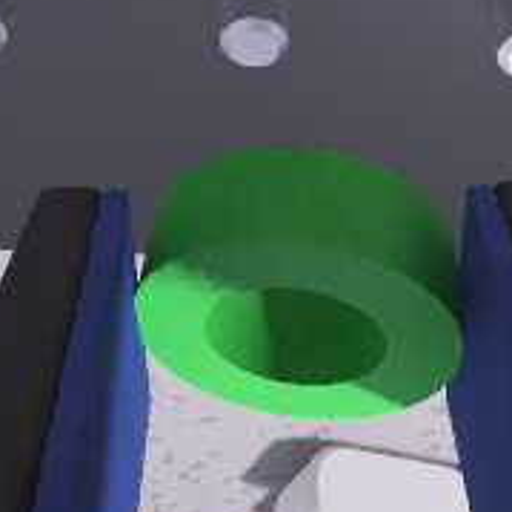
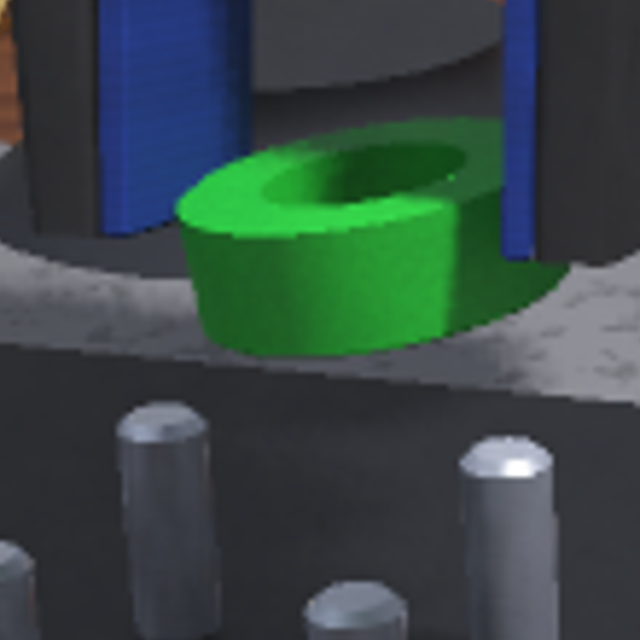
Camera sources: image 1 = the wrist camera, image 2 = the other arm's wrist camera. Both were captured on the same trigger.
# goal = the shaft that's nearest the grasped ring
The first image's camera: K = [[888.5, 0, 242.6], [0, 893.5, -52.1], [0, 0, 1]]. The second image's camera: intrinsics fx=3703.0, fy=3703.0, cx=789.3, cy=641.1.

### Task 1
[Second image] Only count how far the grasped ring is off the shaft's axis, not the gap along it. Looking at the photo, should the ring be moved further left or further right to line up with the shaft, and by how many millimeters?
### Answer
Further left, 4 mm

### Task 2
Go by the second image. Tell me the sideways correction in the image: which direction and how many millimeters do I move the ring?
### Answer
Left, 4 mm

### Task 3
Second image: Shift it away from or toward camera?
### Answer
Away

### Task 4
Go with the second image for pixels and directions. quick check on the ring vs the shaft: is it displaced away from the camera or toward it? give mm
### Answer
toward the camera, 2 mm

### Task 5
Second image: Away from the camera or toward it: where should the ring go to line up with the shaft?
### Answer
Away from it

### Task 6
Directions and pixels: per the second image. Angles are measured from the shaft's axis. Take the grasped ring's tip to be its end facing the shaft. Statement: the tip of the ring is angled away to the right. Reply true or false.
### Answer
true

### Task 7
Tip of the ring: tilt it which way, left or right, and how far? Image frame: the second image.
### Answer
7.1° to the left

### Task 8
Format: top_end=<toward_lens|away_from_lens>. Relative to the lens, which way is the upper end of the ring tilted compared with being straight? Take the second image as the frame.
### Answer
top_end=away_from_lens

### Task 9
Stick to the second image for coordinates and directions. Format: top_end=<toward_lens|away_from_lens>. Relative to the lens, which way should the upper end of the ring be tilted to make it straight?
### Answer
top_end=toward_lens
